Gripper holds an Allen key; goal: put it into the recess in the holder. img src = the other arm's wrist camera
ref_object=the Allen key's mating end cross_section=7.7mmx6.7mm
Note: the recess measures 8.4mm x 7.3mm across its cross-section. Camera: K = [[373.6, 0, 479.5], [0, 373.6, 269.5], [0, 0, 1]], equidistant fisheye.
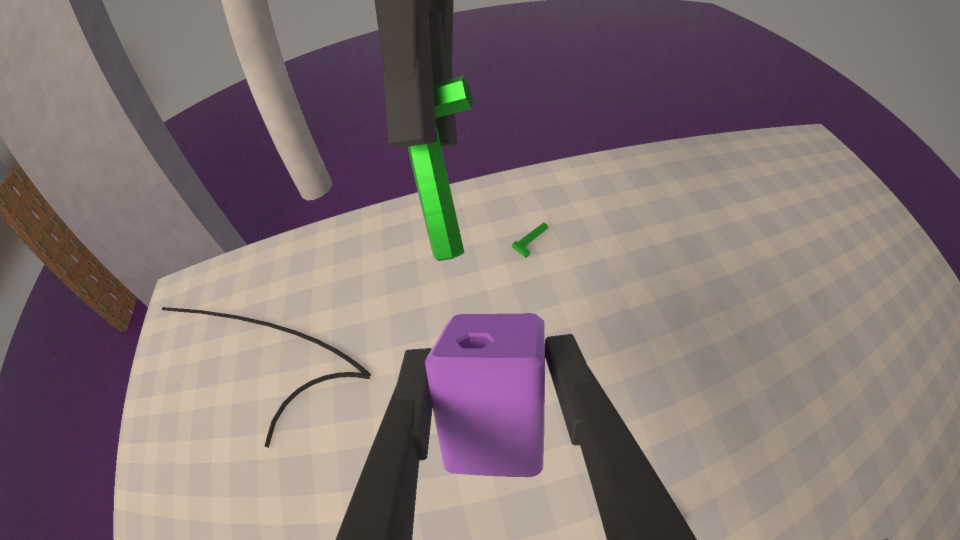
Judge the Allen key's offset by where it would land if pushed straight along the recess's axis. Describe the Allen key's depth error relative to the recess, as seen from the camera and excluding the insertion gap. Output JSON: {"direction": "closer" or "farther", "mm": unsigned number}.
{"direction": "farther", "mm": 0.9}
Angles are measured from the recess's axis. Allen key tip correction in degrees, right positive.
-8
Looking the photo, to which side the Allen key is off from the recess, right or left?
Left
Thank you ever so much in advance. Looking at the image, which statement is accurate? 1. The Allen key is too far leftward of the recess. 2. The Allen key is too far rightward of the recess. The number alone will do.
1
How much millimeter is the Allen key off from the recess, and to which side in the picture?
4.2 mm to the left
